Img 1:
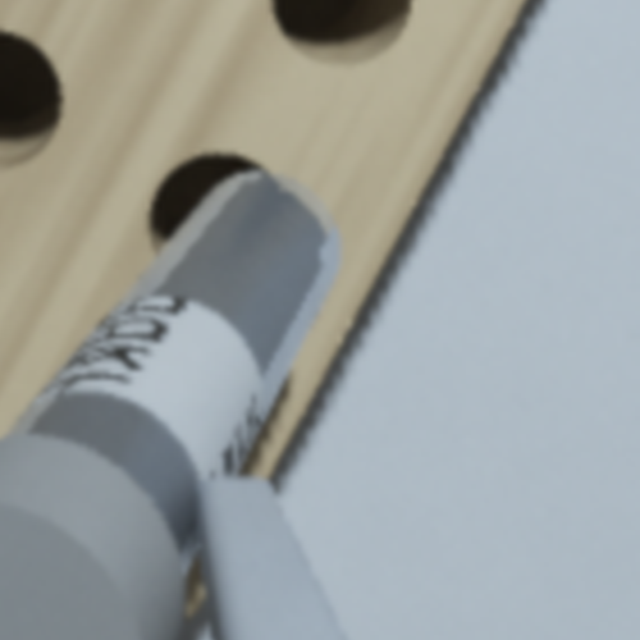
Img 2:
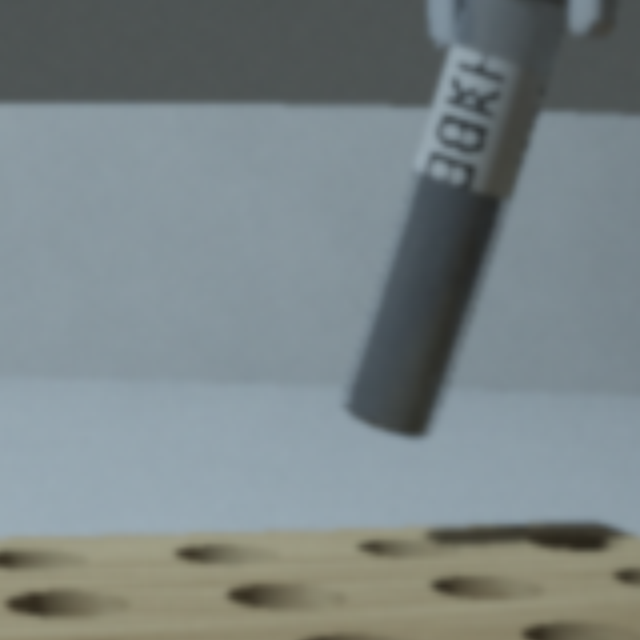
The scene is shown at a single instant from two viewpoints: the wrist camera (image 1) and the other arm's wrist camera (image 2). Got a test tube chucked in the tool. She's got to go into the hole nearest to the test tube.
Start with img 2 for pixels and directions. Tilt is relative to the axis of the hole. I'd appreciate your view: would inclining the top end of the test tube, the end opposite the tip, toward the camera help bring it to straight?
No
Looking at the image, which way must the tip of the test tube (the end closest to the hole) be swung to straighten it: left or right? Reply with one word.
right
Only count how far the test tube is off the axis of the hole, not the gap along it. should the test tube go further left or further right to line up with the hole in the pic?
further right
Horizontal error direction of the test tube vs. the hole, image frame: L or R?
L
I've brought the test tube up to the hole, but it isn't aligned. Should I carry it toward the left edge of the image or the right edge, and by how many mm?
The right edge, 4.7 mm
